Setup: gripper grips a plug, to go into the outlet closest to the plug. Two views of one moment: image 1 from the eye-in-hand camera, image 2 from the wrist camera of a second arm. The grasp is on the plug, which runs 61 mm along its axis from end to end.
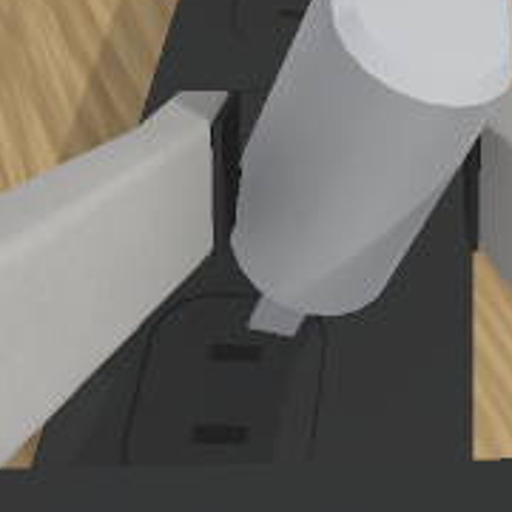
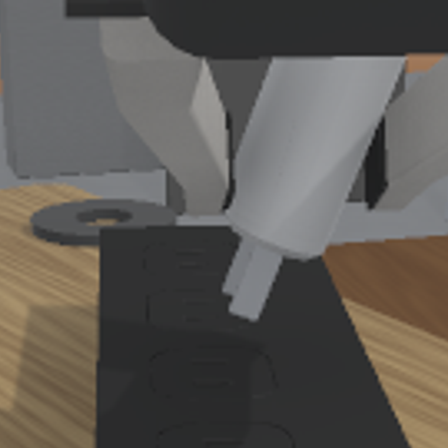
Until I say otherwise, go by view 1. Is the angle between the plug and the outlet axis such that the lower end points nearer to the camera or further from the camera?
Further

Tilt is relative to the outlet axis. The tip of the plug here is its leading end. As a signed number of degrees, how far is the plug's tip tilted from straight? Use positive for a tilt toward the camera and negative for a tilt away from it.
-7°

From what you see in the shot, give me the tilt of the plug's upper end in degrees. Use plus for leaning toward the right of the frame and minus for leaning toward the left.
20°

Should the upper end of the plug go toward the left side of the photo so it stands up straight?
Yes

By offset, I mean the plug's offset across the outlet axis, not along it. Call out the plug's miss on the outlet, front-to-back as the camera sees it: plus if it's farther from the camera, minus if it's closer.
+6.8 mm

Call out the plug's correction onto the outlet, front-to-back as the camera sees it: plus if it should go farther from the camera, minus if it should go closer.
-6.8 mm

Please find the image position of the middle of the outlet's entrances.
(227, 390)

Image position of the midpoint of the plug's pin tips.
(275, 288)

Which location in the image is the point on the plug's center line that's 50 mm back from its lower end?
(399, 54)

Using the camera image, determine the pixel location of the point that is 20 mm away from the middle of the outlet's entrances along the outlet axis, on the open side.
(214, 304)

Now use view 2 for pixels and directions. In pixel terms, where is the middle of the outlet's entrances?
(211, 372)

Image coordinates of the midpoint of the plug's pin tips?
(238, 306)

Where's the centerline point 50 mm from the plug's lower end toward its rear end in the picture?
(331, 73)

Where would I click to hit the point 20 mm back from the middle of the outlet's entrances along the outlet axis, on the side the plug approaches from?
(211, 279)

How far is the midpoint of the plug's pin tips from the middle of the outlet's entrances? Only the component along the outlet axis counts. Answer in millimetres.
11.6 mm

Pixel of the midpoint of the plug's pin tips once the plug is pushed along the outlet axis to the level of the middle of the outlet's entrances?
(238, 357)

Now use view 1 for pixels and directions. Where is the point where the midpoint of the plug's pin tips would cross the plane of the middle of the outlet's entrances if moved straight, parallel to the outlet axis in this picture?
(280, 337)
